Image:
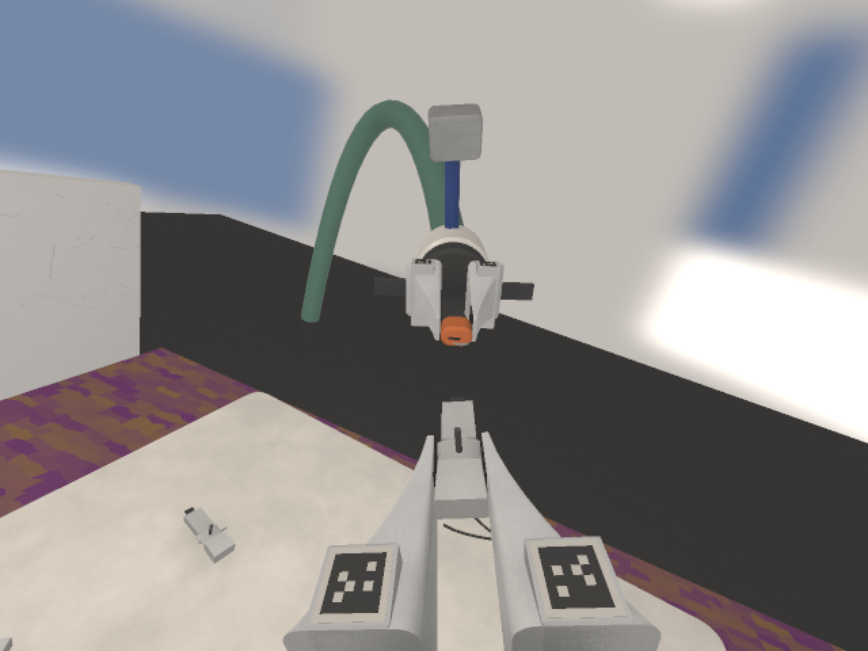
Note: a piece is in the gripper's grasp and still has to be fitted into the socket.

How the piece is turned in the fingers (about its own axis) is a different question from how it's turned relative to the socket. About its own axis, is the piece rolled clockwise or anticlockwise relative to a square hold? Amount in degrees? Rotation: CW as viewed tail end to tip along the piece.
Can't tell exactly from this view: somewhere between 16 degrees clockwise and 15 degrees anticlockwise. A closer look or another angle would help.
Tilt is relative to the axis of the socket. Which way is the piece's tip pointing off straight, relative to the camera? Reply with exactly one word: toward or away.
away
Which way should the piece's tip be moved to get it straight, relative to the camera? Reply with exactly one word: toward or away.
toward
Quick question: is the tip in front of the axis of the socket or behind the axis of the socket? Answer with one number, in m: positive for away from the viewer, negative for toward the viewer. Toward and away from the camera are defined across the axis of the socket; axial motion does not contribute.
0.0052
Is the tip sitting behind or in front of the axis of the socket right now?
behind
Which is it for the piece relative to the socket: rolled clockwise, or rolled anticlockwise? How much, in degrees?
Hard to tell from this view: somewhere between 3 degrees clockwise and 28 degrees anticlockwise. I'd look again from closer, or from another side.
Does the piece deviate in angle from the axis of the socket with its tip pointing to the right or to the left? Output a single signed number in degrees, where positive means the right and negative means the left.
1
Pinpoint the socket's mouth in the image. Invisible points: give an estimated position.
[454, 338]
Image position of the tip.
[457, 398]
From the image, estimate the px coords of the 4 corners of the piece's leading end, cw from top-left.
[450, 397], [464, 396], [464, 399], [450, 400]
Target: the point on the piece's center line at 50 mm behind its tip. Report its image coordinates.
[460, 482]
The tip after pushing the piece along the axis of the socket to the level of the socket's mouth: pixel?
[454, 346]
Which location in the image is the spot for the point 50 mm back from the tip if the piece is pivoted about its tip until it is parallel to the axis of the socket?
[462, 486]
